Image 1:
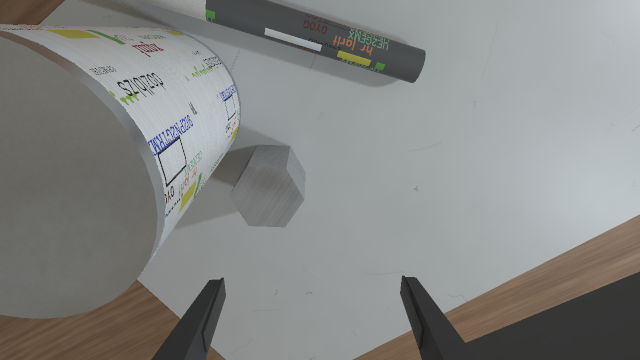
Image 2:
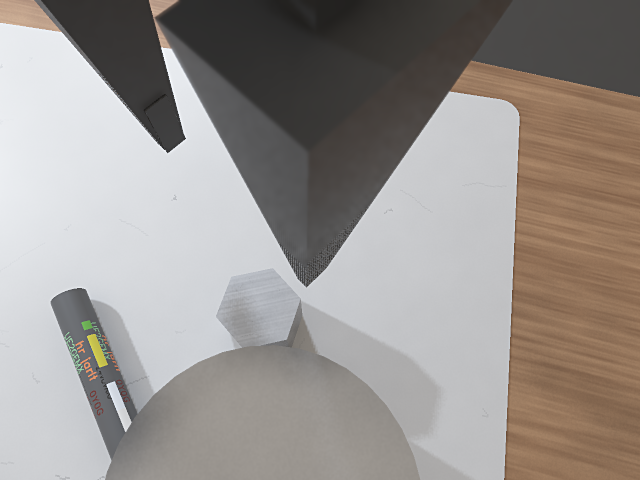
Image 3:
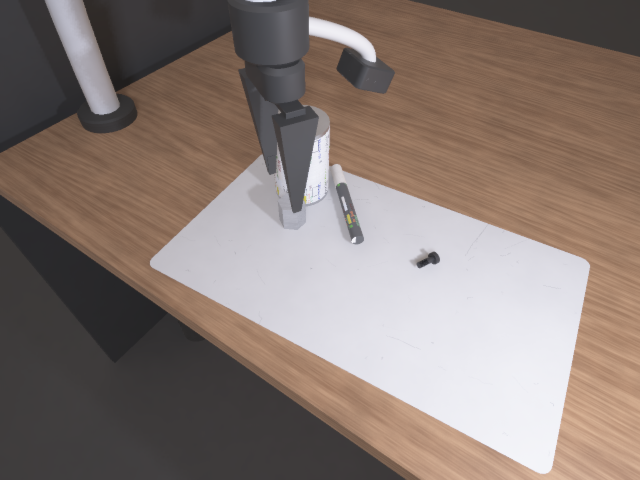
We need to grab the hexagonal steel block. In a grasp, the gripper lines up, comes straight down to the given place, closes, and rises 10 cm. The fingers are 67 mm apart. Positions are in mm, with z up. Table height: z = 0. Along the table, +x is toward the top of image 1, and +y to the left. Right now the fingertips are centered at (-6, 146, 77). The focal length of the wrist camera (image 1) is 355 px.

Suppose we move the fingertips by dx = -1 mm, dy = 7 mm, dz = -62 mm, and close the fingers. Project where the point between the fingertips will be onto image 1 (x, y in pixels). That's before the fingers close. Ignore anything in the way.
(299, 210)

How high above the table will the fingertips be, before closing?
15 mm

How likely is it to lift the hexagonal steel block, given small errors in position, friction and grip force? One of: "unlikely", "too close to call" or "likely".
unlikely

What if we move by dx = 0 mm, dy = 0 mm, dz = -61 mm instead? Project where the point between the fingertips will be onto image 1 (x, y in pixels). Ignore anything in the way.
(312, 211)

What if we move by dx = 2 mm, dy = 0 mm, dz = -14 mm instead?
(313, 258)

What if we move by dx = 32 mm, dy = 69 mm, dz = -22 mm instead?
(139, 187)

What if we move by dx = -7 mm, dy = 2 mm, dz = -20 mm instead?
(309, 269)
